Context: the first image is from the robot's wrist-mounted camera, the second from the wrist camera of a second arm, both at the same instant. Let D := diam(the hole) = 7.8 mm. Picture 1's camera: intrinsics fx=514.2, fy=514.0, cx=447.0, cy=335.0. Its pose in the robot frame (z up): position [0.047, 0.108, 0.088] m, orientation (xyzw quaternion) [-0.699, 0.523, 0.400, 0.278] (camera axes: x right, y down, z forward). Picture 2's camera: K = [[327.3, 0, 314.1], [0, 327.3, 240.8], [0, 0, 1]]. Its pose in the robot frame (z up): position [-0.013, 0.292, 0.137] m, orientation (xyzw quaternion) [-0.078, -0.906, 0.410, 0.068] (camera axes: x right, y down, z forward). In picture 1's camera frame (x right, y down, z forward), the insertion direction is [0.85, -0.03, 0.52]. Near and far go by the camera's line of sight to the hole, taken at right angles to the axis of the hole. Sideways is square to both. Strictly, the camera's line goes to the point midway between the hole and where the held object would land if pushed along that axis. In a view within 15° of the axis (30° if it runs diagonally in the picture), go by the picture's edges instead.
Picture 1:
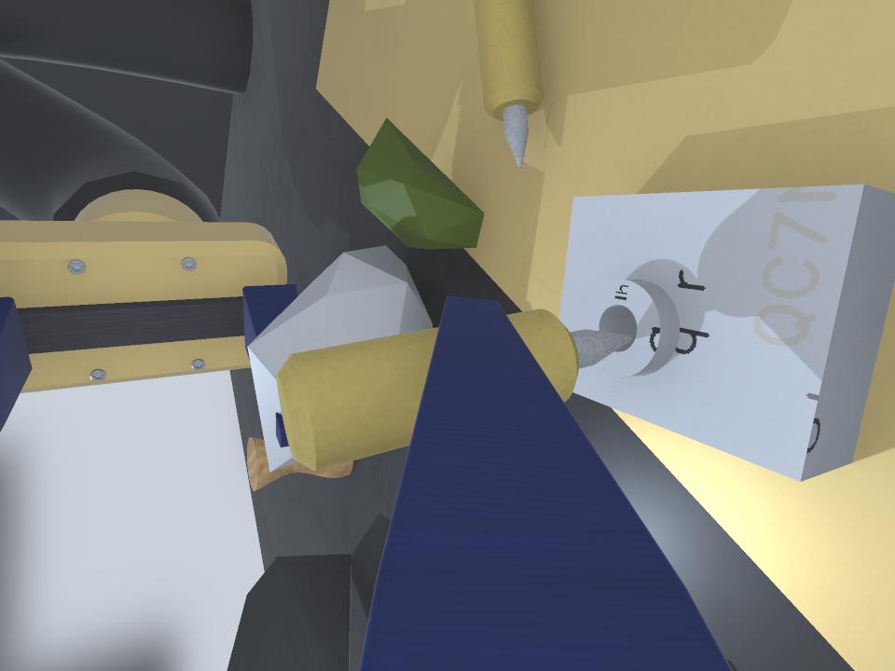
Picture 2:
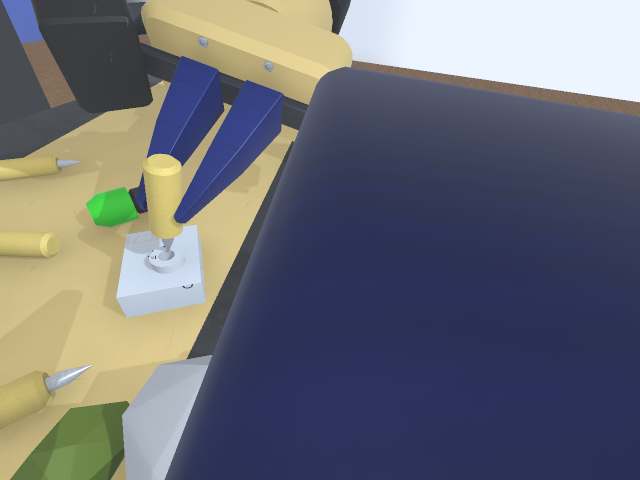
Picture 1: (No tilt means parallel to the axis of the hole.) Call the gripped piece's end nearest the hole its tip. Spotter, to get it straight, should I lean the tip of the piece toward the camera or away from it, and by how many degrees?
Away from the camera, 9°

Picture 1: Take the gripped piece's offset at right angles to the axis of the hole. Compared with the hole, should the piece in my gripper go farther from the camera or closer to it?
It should go farther from the camera.

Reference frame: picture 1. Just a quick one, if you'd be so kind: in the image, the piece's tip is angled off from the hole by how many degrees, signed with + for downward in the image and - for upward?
-8°

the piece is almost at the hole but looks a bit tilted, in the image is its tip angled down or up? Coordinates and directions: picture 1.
its tip is angled up.

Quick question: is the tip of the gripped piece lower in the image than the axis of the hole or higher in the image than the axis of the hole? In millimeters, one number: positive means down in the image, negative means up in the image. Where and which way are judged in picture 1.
1.6
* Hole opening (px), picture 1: (617, 328)
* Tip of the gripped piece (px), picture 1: (630, 337)
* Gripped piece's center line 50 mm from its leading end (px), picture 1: (312, 409)
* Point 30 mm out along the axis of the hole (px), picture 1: (463, 333)
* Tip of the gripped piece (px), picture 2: (168, 250)
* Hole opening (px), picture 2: (166, 255)
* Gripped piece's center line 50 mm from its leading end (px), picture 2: (162, 167)
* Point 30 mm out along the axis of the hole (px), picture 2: (150, 205)
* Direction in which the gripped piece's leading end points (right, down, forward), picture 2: [-0.25, 0.69, 0.68]
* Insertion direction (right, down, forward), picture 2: [-0.06, 0.75, 0.65]
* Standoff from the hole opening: 0.2 mm
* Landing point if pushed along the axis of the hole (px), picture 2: (168, 251)
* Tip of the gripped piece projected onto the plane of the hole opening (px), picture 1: (631, 337)

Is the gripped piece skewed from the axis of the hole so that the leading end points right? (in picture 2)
No

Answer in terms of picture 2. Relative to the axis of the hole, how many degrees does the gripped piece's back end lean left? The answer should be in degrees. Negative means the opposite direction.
-8
